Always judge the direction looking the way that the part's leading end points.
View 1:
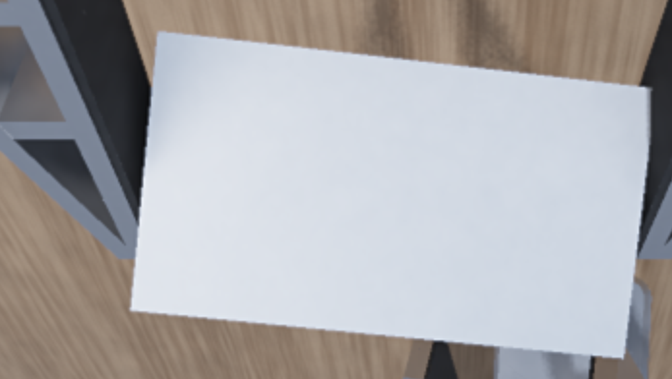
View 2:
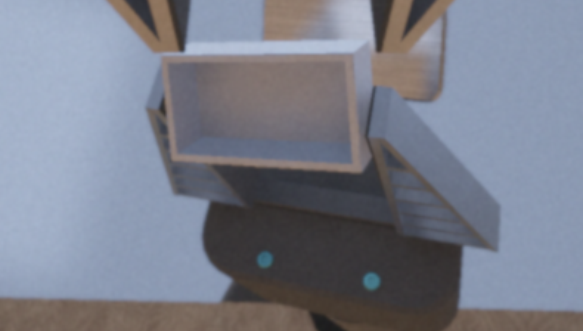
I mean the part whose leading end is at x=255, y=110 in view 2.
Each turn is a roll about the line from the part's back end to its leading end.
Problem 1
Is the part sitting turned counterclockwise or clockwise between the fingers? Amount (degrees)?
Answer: 6° clockwise
